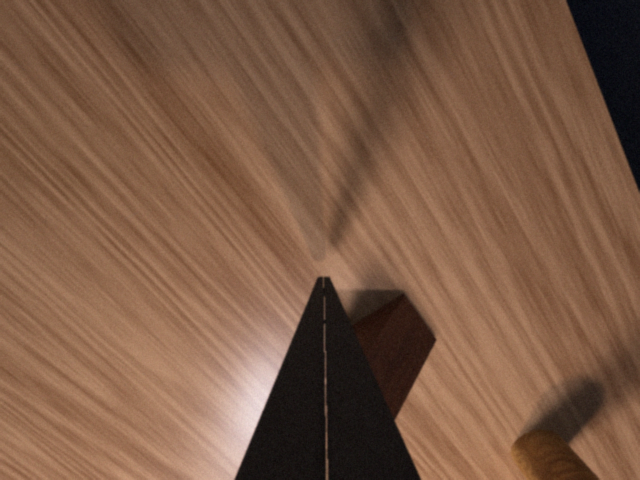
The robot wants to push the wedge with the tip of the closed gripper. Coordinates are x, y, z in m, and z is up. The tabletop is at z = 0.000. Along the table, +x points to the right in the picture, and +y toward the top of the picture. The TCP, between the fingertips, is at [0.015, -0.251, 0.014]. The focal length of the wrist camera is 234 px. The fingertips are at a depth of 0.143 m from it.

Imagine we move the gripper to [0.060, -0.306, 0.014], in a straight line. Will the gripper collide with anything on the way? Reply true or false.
true

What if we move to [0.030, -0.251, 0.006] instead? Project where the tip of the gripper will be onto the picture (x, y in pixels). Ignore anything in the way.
[348, 276]

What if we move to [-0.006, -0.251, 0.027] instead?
[286, 291]

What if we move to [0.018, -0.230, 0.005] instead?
[329, 244]
